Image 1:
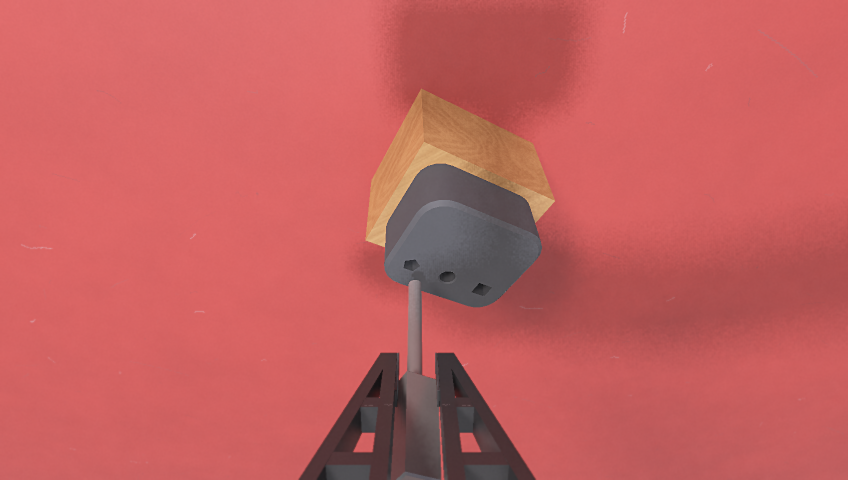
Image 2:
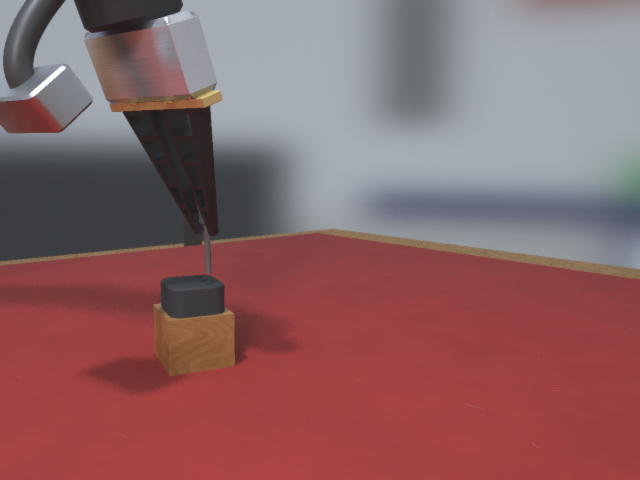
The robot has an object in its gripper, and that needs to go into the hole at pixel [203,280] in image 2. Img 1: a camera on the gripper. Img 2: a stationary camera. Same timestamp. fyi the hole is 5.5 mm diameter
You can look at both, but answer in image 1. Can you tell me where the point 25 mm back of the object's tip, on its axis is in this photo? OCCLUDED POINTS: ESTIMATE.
(414, 347)
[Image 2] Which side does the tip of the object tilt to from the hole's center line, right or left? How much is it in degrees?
1° right
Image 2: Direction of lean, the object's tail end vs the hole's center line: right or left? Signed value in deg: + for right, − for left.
-1
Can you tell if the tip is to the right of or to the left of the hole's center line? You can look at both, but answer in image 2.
Right
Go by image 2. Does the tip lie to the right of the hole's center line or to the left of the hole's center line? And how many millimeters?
4 mm right
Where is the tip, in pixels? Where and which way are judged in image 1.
(415, 284)
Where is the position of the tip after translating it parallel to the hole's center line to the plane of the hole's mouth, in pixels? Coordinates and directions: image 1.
(414, 266)
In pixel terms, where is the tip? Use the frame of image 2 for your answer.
(208, 273)
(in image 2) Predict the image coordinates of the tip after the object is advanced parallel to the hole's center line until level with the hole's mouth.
(208, 283)
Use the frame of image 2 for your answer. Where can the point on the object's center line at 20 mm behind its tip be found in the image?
(207, 246)
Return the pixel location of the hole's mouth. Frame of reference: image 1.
(447, 277)
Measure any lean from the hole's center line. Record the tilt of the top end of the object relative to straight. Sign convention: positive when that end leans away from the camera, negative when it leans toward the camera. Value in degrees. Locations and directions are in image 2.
-2°
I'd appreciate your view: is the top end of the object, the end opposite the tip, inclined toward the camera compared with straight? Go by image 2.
Yes
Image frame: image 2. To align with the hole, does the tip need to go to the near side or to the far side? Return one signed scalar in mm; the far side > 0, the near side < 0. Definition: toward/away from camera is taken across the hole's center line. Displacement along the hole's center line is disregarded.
12
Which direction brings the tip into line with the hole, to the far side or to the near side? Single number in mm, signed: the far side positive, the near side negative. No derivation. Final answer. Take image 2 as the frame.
12
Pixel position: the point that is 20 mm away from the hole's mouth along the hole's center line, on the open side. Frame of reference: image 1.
(451, 325)
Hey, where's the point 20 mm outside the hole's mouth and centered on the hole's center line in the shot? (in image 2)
(203, 253)
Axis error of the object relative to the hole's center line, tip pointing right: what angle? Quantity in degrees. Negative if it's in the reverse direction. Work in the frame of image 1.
1
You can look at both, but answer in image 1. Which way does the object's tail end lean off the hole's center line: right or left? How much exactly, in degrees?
1° left
